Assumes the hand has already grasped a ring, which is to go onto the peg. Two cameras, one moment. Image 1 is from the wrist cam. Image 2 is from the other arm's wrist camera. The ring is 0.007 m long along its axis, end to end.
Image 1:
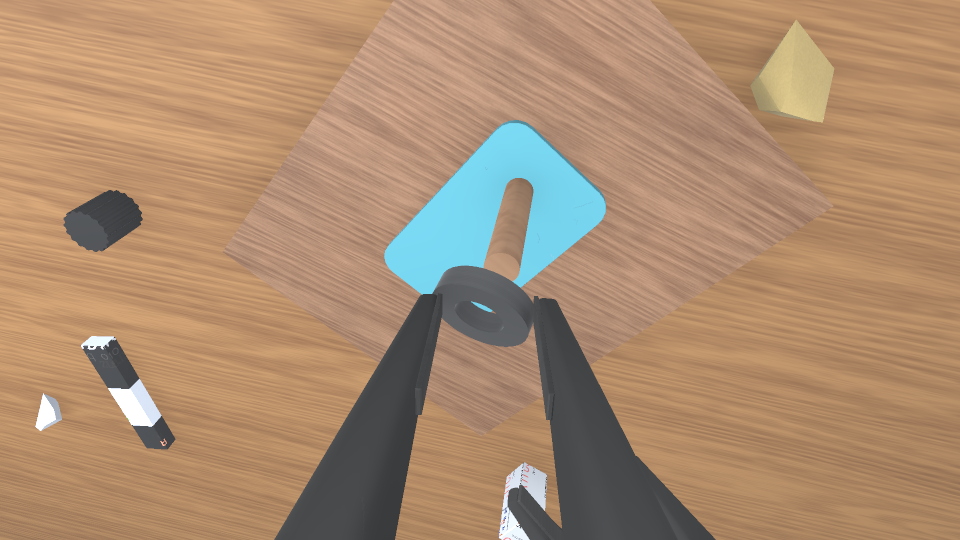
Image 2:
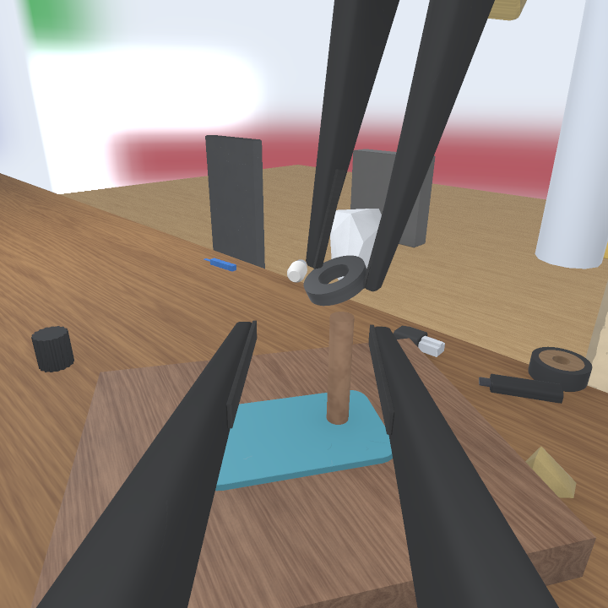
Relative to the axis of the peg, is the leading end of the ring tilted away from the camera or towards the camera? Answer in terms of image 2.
away
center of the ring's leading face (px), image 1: [487, 298]
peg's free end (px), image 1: [501, 268]
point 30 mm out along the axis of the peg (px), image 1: [486, 332]
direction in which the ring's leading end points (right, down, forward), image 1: [0.38, -0.76, 0.53]
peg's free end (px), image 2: [342, 316]
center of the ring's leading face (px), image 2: [338, 286]
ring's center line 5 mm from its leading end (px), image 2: [334, 276]
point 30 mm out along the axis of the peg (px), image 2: [345, 252]
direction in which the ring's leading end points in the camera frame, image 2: [0.39, 0.78, 0.49]
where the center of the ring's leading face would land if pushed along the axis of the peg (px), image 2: [337, 316]
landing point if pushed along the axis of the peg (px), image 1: [494, 269]
